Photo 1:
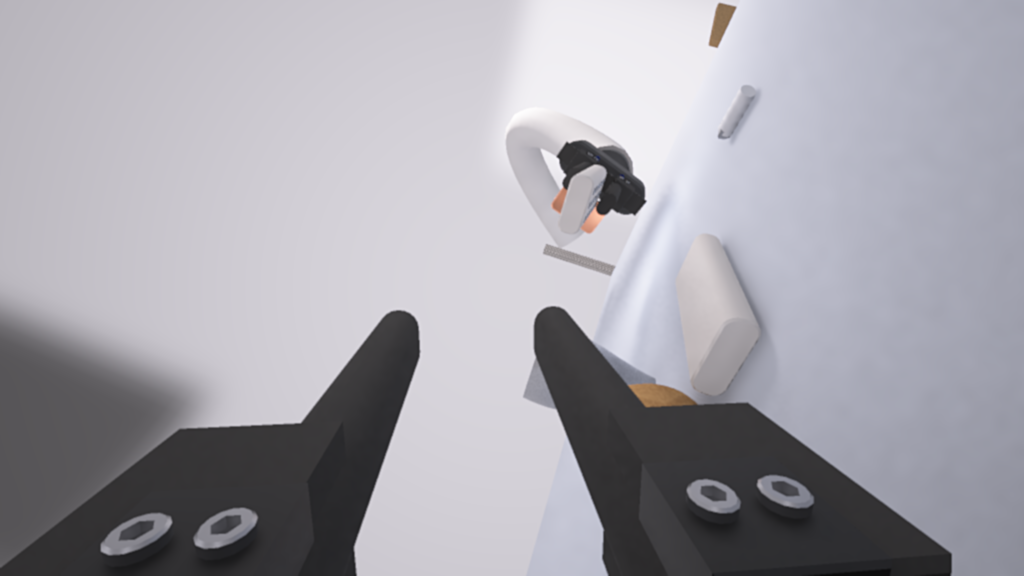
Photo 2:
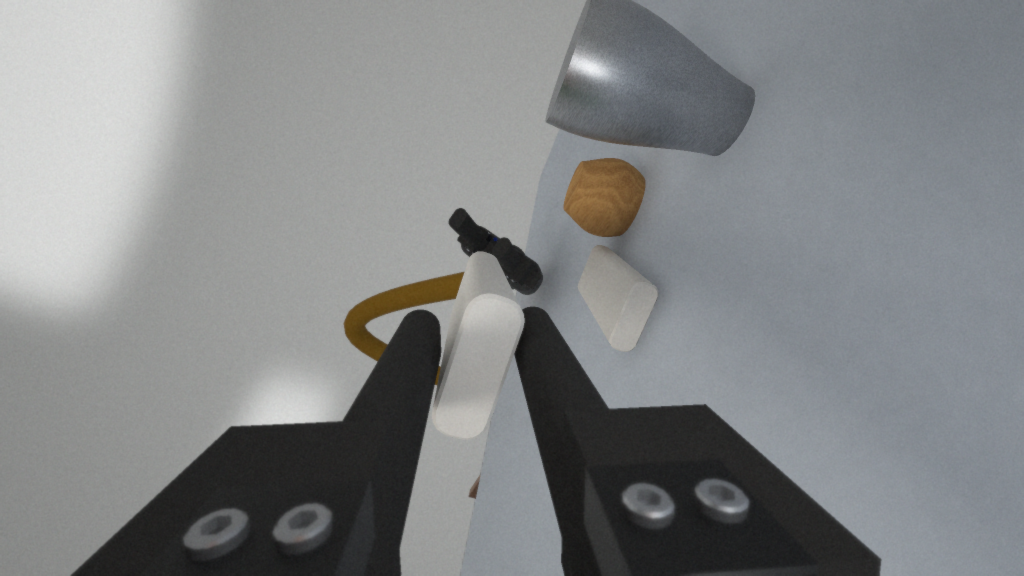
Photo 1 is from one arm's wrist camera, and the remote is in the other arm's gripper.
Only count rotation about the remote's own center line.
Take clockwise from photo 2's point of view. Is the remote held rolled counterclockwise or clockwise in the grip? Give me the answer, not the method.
Clockwise
